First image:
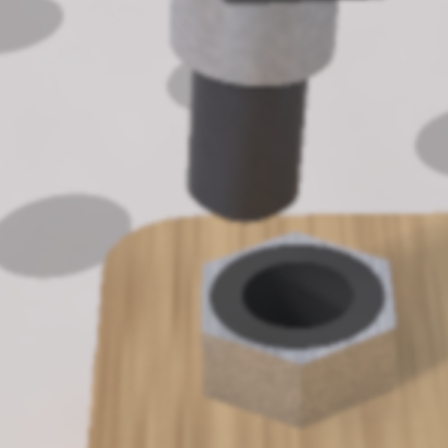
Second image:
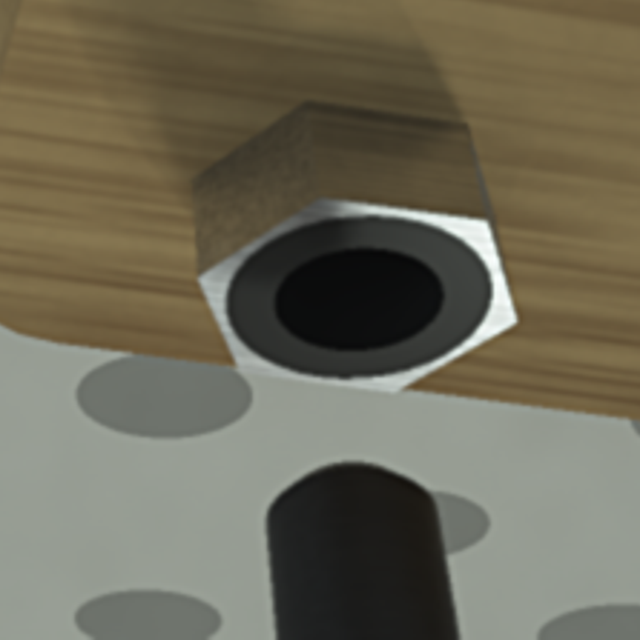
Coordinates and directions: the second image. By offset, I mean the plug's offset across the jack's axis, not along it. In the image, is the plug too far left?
Yes

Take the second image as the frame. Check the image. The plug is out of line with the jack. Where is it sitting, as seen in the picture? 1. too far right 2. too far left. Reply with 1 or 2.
2

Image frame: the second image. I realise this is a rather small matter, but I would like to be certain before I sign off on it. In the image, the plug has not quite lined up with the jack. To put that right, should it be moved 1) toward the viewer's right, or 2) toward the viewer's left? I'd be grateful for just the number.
1

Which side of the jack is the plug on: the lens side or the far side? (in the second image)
the far side

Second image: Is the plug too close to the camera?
No.

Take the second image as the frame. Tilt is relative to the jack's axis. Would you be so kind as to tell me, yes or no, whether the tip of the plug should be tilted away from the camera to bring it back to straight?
No

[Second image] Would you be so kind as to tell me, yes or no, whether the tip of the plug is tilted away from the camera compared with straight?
Yes

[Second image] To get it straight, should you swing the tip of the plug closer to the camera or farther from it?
closer
